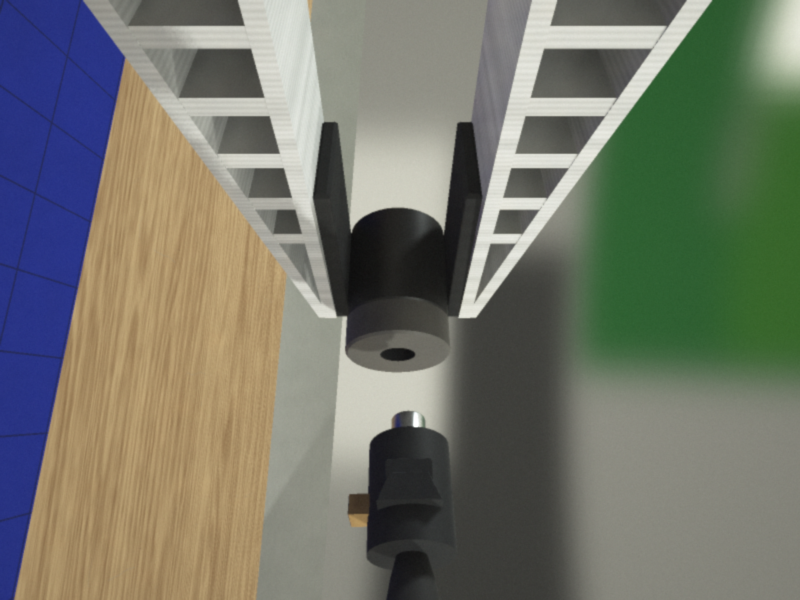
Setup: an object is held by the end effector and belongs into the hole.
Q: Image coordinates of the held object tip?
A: [408, 419]
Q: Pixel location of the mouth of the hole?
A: [397, 354]
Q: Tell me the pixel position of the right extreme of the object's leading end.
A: [425, 419]
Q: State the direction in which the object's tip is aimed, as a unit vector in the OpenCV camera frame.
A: [-0.01, -0.69, 0.72]
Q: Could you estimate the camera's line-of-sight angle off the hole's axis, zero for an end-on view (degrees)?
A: 68 degrees
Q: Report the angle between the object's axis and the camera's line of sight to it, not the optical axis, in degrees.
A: 58 degrees
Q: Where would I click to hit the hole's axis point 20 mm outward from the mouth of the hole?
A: [398, 484]
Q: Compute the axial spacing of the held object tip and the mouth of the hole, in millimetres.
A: 10.0 mm
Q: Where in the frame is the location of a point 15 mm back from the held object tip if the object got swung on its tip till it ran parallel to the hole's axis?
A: [409, 524]
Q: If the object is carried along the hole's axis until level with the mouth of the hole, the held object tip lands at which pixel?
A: [407, 360]
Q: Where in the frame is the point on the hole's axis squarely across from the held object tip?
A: [398, 415]
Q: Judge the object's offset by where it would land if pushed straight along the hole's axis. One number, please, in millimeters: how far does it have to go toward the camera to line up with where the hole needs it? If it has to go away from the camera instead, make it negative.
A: +2.4 mm
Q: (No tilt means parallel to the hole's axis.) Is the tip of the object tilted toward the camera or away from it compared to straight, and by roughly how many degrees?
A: Away from the camera, 17°
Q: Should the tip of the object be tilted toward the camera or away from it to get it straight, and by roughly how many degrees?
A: Toward the camera, 17°
